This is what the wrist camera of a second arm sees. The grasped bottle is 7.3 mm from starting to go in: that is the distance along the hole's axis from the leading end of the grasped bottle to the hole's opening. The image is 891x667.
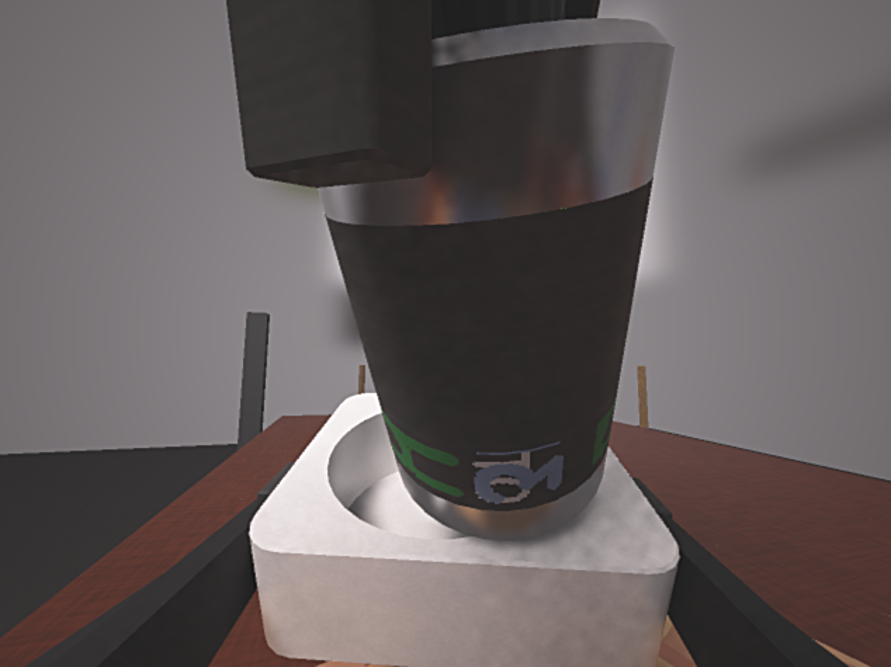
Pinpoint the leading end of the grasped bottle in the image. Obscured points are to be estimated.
(496, 443)

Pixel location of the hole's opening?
(439, 450)

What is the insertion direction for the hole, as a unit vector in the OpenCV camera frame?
[-0.01, 0.97, 0.24]

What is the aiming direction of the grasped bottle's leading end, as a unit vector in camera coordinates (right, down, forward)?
[0.12, 0.86, 0.50]

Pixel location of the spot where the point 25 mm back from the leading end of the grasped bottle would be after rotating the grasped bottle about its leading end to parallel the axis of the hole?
(501, 338)

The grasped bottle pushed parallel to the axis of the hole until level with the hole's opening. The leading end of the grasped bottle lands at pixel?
(494, 471)

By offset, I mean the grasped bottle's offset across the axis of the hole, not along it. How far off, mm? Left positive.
-14 mm

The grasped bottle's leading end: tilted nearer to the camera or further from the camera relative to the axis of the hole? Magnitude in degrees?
17° further

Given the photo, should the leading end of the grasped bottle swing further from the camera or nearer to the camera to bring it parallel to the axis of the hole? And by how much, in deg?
17° nearer

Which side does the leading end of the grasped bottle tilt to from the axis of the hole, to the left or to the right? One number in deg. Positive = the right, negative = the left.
6

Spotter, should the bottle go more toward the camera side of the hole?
No

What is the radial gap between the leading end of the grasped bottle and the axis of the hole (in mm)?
15
